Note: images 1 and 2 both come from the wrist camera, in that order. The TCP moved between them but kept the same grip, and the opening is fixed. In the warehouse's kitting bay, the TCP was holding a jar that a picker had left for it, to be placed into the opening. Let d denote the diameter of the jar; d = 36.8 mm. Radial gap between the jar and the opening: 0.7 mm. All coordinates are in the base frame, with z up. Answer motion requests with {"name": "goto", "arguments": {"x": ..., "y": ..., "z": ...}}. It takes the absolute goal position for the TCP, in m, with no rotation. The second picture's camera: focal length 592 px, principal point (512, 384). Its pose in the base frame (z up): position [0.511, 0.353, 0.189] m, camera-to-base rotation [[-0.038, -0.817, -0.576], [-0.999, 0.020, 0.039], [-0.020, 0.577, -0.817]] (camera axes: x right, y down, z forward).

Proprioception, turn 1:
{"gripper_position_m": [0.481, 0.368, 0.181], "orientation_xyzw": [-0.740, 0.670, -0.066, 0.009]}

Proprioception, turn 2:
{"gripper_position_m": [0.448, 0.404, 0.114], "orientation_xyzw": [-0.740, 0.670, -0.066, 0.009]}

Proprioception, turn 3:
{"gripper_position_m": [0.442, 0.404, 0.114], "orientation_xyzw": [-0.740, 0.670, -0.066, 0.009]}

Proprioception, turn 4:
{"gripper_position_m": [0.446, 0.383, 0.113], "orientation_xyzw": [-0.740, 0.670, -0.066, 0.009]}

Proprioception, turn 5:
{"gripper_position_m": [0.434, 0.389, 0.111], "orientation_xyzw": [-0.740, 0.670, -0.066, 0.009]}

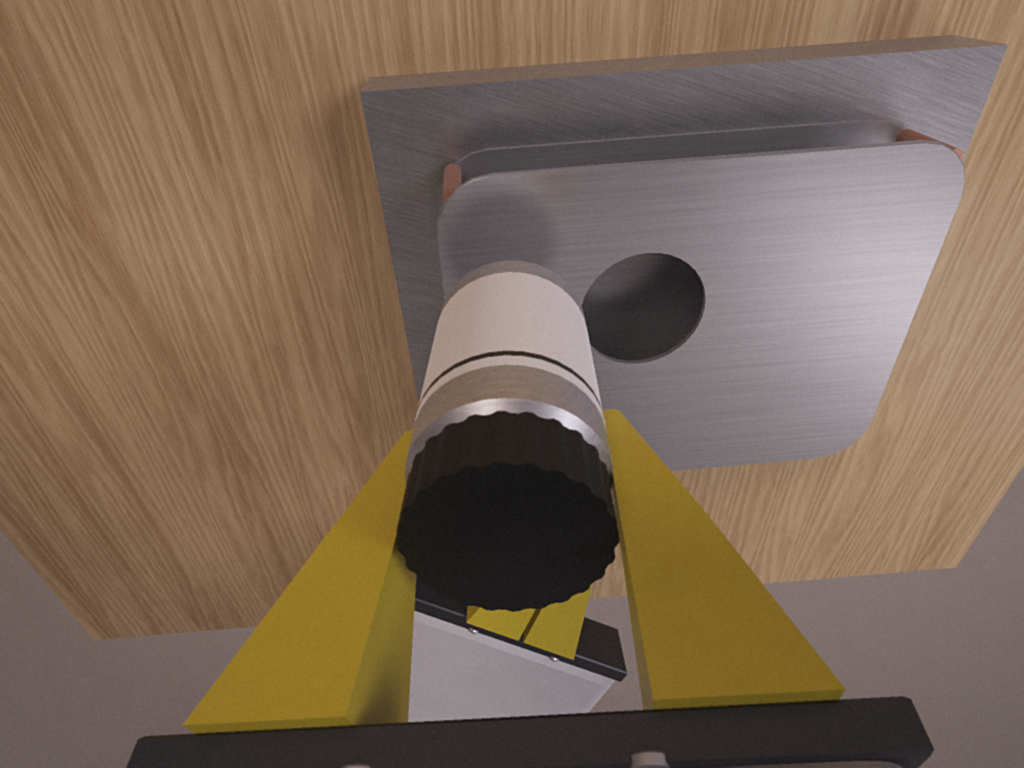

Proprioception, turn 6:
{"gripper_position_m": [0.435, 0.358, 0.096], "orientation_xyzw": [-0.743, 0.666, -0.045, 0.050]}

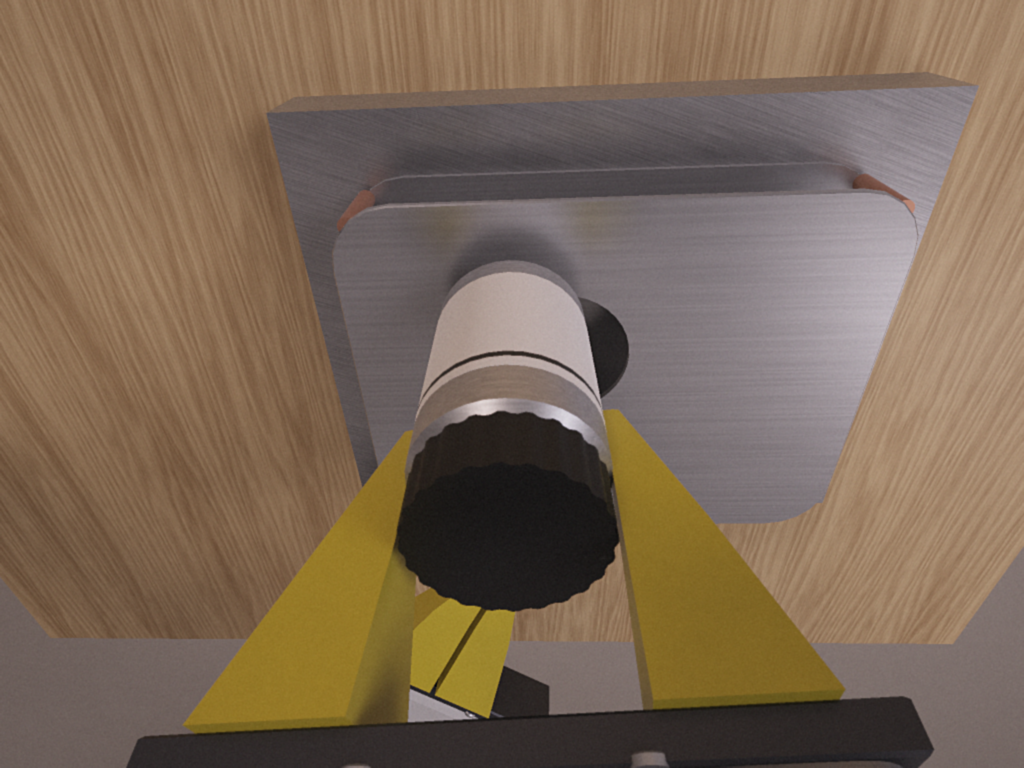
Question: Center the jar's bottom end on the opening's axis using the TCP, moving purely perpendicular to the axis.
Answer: {"name": "goto", "arguments": {"x": 0.420, "y": 0.345, "z": 0.096}}
